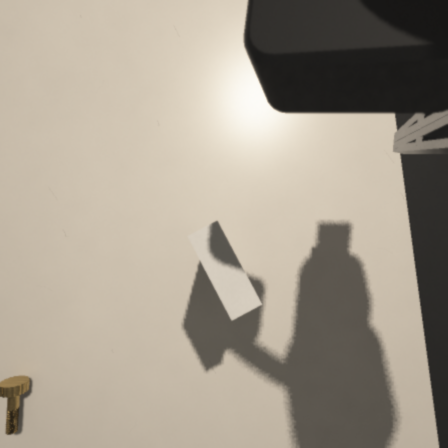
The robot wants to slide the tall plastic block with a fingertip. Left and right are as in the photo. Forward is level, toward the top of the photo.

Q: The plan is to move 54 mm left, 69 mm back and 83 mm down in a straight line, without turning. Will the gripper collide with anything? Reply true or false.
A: true
